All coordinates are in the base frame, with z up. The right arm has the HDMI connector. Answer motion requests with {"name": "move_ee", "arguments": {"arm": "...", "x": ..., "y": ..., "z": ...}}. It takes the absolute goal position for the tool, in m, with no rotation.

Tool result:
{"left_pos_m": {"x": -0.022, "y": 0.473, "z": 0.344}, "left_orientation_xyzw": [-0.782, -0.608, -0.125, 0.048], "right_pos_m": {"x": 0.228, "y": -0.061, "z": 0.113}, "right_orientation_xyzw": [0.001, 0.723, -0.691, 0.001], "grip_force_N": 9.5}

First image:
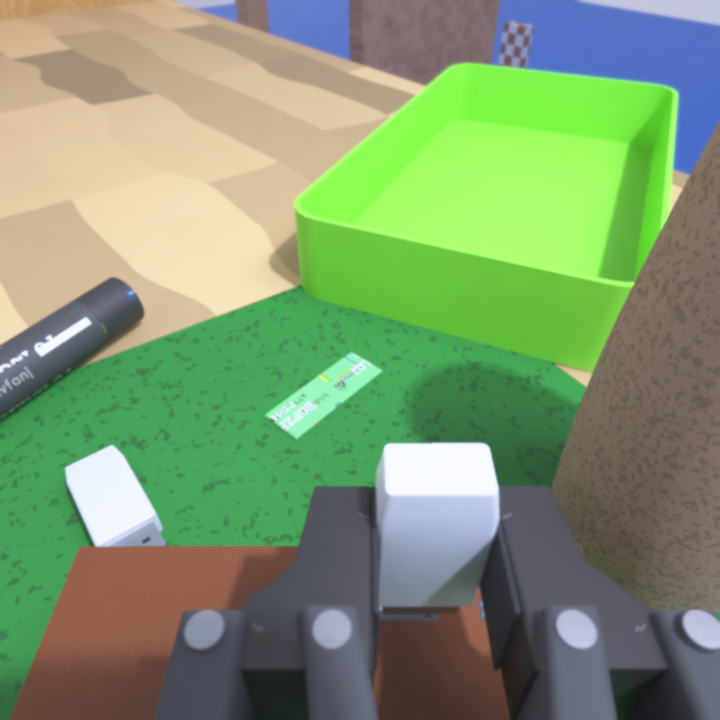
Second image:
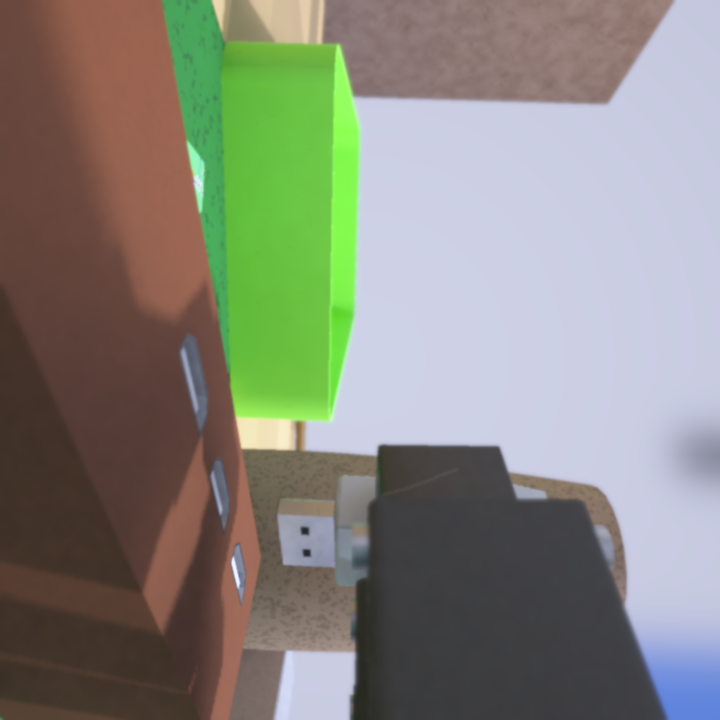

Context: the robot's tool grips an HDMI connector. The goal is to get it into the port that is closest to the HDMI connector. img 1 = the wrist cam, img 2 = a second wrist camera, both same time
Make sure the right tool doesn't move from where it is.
{"name": "move_ee", "arguments": {"arm": "right", "x": 0.228, "y": -0.061, "z": 0.113}}
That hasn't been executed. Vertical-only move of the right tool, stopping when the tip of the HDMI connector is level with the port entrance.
{"name": "move_ee", "arguments": {"arm": "right", "x": 0.228, "y": -0.061, "z": 0.103}}
